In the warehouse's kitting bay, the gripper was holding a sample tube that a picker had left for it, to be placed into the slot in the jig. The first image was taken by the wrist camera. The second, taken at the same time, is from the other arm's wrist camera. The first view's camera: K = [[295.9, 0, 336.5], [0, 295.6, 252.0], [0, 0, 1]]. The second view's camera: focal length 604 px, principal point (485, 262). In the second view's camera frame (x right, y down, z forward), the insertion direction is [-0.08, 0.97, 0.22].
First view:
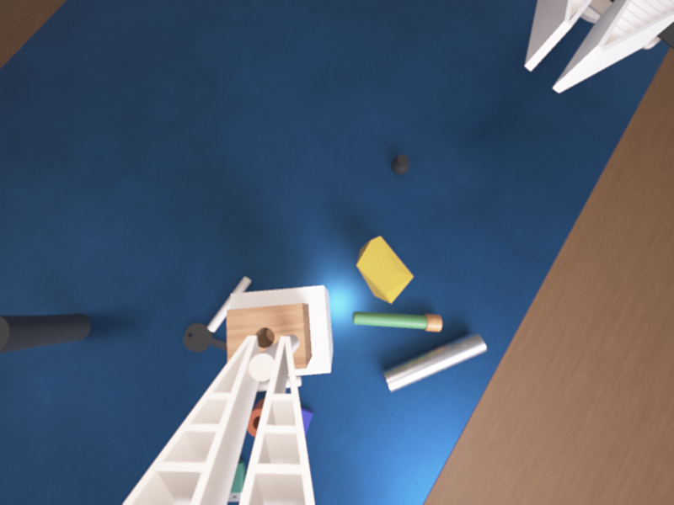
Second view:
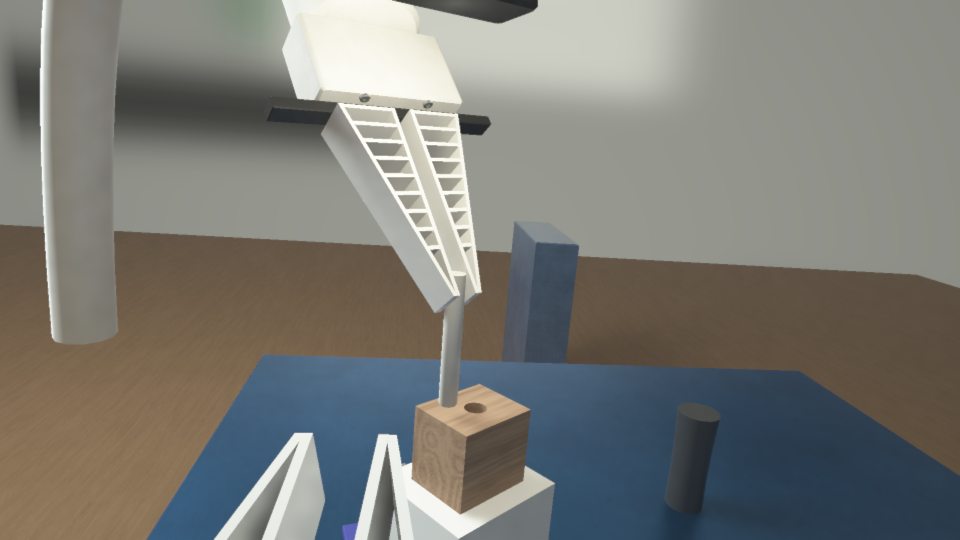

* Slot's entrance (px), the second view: (475, 407)
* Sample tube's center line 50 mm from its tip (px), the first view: (269, 361)
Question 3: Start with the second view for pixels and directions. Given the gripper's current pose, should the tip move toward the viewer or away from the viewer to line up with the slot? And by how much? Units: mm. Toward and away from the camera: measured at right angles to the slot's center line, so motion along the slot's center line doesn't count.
Away, 9 mm
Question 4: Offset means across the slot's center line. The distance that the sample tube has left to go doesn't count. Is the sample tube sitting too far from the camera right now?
No
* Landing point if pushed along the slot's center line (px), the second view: (447, 414)
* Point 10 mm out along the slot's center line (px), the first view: (259, 340)
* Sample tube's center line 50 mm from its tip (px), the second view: (455, 296)
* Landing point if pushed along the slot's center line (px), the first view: (292, 340)
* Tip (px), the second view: (447, 403)
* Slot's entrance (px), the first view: (264, 337)
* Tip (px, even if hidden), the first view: (291, 342)
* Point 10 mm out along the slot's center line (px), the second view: (477, 387)
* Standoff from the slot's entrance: 5 mm
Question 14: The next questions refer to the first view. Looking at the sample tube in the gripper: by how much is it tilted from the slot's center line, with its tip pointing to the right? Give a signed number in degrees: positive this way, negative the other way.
0
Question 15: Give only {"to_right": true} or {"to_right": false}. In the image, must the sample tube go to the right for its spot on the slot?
{"to_right": false}
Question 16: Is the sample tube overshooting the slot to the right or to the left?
right
